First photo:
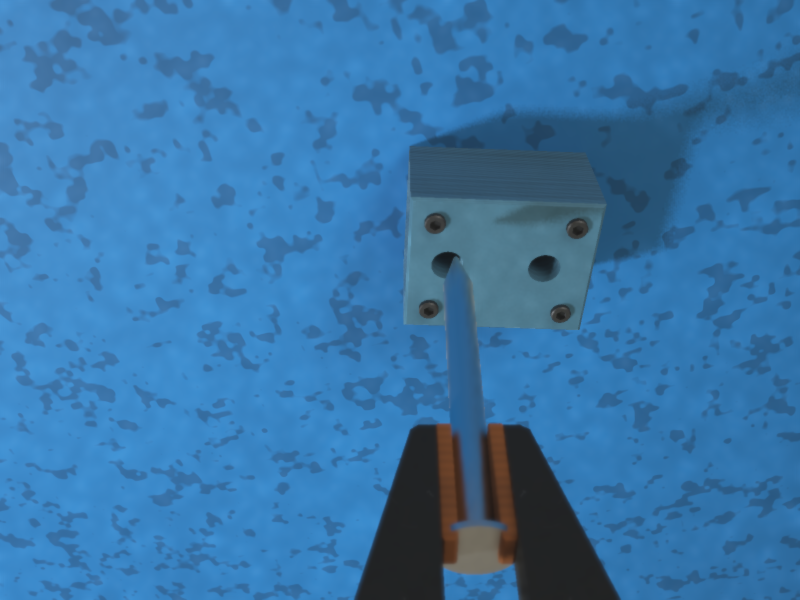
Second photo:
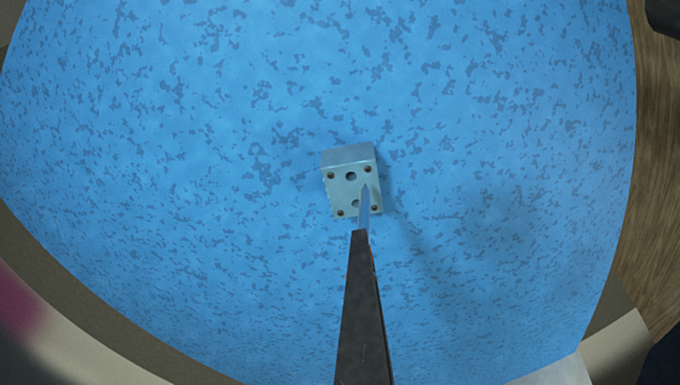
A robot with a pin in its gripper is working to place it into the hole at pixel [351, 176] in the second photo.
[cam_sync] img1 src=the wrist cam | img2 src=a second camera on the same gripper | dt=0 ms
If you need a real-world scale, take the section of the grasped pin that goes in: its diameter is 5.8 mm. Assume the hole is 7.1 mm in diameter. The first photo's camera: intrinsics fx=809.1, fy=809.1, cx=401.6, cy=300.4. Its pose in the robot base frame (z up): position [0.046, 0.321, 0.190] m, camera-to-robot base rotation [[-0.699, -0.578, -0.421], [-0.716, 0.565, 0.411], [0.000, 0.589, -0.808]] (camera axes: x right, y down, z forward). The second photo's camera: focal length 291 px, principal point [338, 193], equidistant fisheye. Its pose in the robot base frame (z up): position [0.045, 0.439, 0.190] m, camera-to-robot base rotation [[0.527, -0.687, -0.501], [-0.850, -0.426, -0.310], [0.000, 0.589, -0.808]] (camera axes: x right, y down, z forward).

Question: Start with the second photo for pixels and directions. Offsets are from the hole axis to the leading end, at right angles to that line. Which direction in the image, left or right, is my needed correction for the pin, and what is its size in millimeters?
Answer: Left, 8.0 mm

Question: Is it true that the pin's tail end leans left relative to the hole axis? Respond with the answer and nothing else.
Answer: Yes

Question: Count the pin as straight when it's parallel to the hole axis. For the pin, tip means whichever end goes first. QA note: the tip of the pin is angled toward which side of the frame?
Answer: Right
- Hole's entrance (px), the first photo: [447, 265]
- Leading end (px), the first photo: [455, 258]
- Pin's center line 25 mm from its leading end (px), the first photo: [462, 344]
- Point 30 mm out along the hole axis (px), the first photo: [454, 352]
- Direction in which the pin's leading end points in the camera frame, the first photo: [0.00, -0.67, 0.75]
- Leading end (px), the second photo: [365, 183]
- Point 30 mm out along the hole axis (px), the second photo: [352, 207]
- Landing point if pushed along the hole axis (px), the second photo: [364, 175]
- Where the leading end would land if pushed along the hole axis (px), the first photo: [453, 234]

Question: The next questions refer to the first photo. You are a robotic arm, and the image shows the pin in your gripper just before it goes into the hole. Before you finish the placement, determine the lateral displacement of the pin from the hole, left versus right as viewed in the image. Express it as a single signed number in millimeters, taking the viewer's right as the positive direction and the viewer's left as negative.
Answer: +1.9 mm

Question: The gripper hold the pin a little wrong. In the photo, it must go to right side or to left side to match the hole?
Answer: Left side
